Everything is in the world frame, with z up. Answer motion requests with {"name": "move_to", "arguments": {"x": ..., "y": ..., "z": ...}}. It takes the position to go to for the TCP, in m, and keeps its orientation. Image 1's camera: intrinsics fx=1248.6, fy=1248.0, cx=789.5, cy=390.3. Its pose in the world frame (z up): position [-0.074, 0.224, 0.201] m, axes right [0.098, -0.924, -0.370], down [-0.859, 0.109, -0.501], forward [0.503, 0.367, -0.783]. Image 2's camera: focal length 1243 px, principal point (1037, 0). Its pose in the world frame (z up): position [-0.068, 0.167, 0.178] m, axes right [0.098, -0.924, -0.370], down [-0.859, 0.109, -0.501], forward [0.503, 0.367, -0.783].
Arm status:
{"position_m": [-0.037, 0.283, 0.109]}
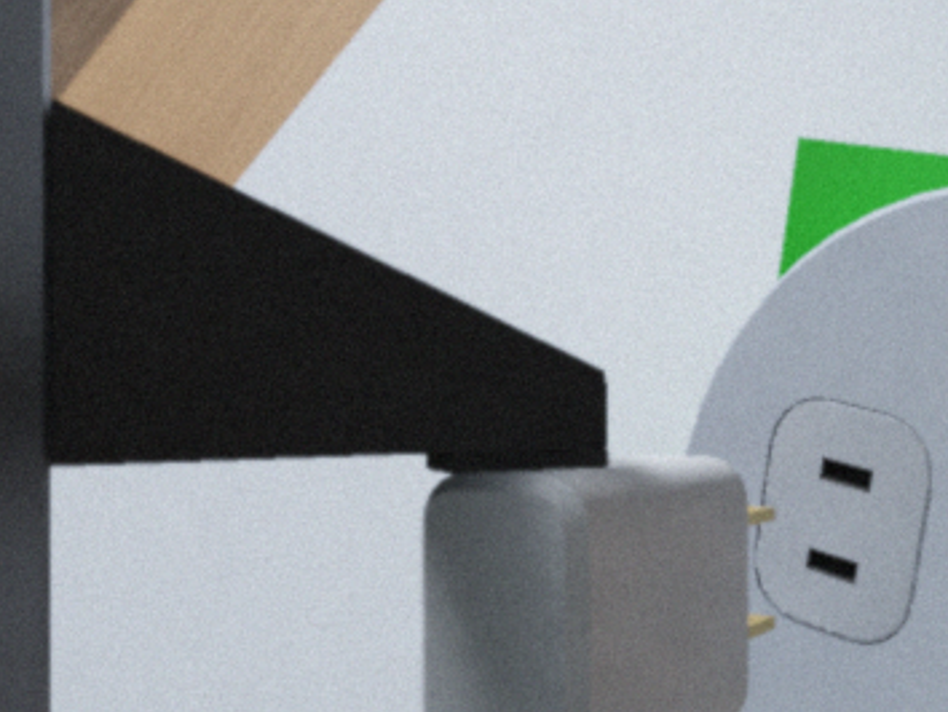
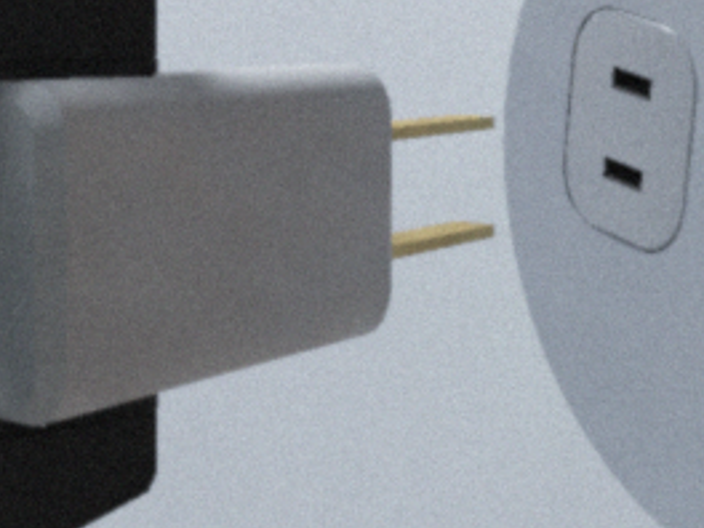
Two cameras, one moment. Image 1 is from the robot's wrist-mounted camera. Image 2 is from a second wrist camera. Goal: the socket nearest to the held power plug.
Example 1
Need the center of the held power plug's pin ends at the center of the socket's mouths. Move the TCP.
{"name": "move_to", "arguments": {"x": -0.023, "y": 0.280, "z": 0.091}}
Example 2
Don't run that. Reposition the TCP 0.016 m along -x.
{"name": "move_to", "arguments": {"x": -0.053, "y": 0.283, "z": 0.109}}
